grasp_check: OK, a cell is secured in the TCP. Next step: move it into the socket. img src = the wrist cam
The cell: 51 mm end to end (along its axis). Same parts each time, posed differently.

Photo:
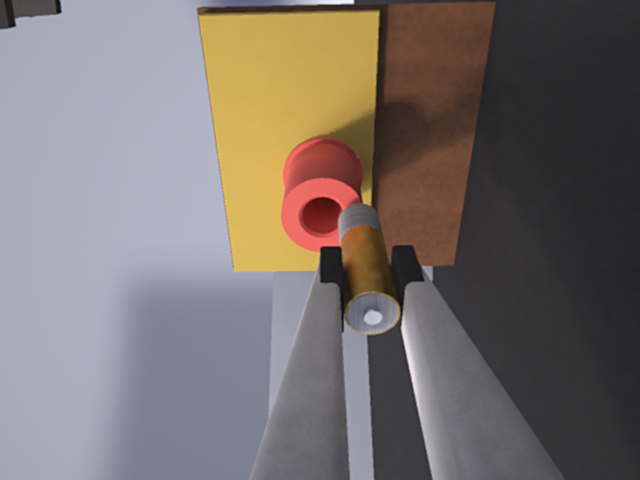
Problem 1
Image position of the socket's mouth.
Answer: [322, 217]

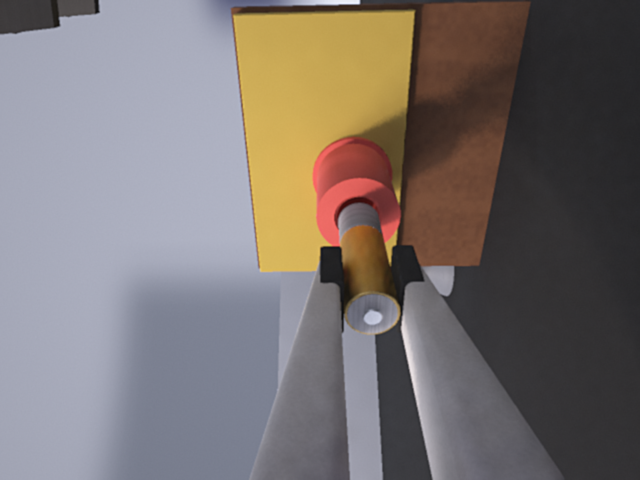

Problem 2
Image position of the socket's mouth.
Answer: [358, 217]

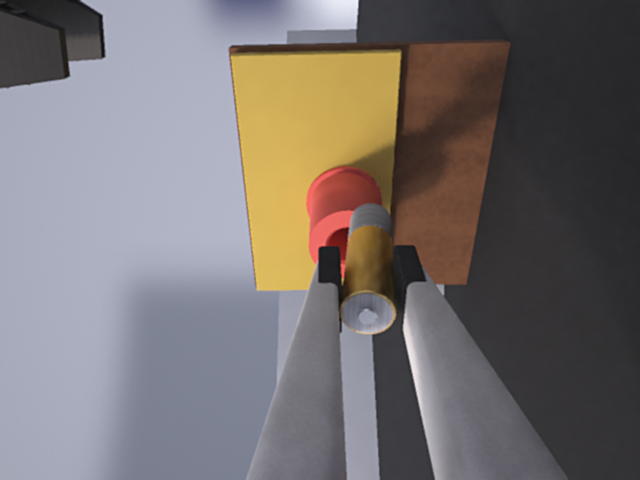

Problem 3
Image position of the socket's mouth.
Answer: [347, 245]
